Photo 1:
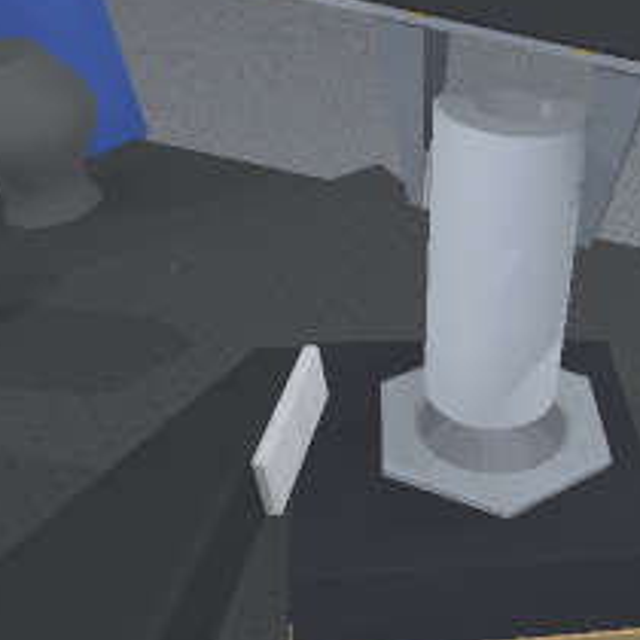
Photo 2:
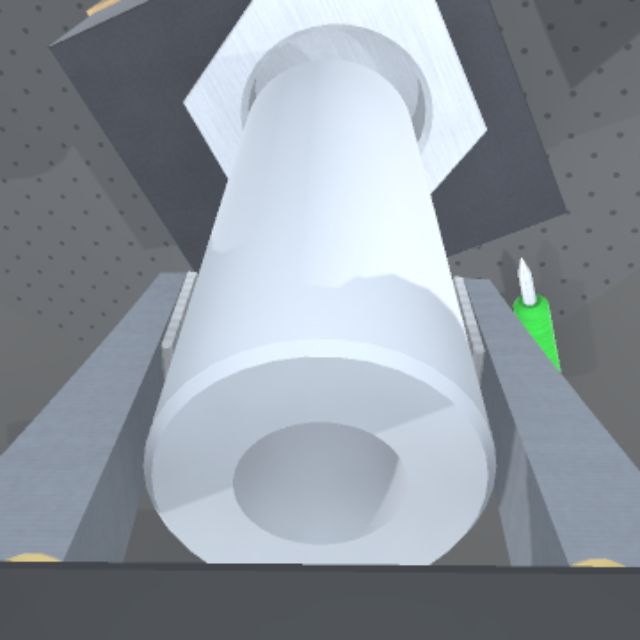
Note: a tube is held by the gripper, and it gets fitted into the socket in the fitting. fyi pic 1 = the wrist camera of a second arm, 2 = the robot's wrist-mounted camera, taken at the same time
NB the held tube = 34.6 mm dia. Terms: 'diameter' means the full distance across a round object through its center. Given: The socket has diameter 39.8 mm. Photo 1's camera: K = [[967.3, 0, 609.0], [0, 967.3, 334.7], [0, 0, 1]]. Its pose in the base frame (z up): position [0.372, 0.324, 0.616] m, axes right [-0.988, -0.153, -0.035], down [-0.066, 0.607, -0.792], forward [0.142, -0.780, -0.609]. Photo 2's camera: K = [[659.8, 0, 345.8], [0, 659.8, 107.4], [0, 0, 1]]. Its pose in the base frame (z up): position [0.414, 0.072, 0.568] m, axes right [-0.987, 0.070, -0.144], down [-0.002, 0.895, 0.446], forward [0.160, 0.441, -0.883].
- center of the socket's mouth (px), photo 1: (493, 418)
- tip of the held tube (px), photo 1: (490, 385)
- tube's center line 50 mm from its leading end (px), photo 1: (504, 220)
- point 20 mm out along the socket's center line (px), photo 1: (498, 360)
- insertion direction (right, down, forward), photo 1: [-0.13, 0.81, 0.58]
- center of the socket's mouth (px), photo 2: (337, 117)
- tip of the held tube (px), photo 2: (329, 138)
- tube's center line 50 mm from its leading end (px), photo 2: (325, 295)
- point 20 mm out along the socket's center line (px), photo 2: (337, 158)
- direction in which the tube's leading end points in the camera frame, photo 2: [-0.01, -0.39, 0.92]
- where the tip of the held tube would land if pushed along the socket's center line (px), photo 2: (329, 117)
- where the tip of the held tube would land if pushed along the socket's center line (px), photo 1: (488, 417)

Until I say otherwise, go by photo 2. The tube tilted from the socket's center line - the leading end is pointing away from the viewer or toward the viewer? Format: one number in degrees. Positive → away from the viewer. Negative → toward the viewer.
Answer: 0

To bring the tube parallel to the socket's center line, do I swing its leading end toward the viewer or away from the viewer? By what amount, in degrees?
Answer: 0°

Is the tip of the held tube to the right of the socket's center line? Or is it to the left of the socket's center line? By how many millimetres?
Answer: left, 1.6 mm

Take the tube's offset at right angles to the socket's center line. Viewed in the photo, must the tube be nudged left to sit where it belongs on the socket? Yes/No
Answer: No

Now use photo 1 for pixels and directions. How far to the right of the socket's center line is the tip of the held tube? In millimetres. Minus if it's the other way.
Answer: -1.5

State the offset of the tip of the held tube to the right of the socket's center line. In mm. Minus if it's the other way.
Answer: -1.5
